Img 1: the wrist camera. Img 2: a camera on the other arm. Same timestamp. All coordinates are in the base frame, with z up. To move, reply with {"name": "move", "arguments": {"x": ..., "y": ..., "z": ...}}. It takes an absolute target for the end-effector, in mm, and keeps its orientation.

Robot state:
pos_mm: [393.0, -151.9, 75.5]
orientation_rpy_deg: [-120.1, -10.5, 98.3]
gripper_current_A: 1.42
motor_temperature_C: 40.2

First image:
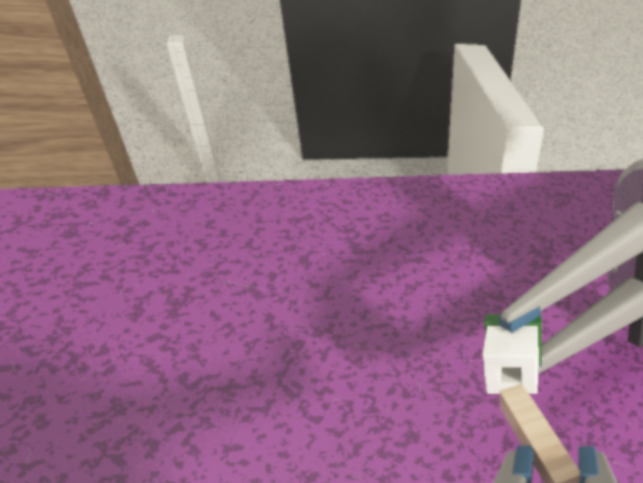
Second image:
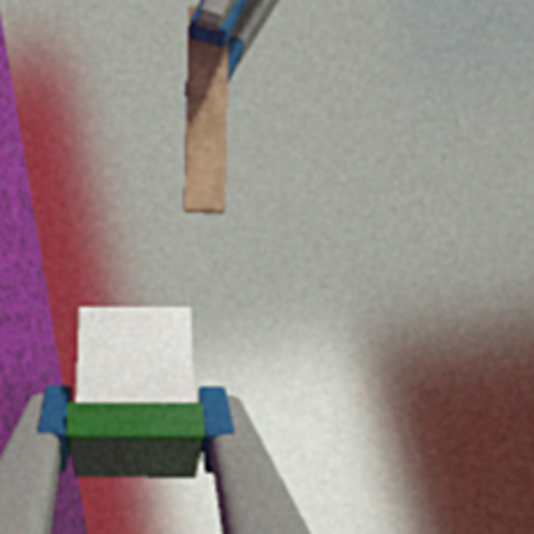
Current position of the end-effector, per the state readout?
[393.0, -151.9, 75.5]
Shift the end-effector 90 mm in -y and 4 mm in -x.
{"name": "move", "arguments": {"x": 389.0, "y": -241.9, "z": 75.5}}
